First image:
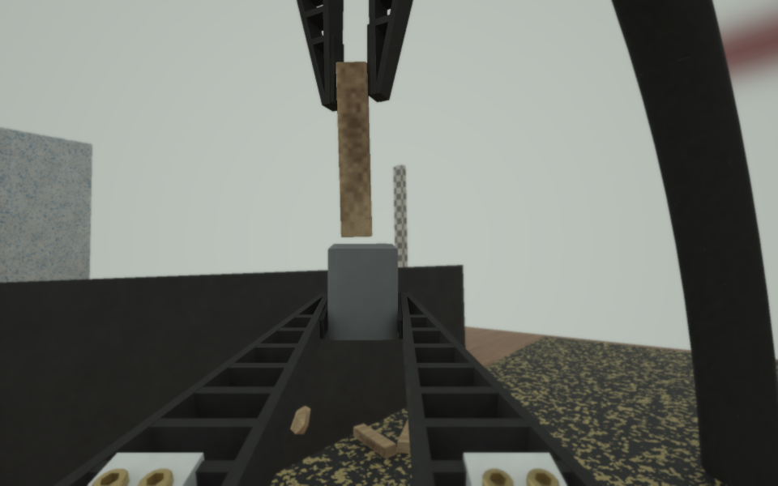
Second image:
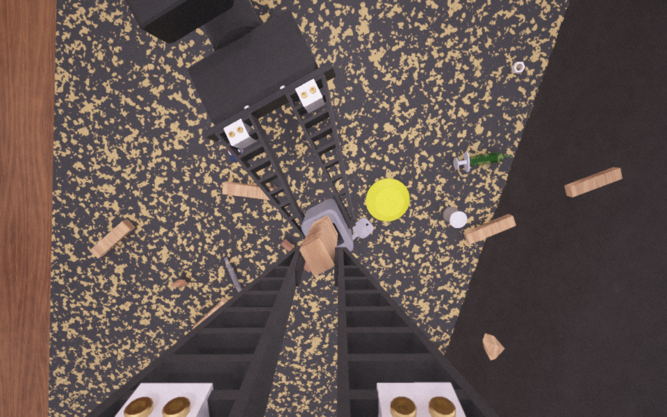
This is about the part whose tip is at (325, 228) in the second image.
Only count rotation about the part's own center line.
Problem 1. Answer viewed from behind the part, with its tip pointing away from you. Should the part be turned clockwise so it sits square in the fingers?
Yes
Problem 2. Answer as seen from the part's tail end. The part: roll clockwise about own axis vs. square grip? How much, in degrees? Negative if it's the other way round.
-27.0
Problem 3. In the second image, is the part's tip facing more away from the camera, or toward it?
Away
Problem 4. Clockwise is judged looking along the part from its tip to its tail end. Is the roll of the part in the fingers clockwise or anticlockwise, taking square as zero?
Clockwise
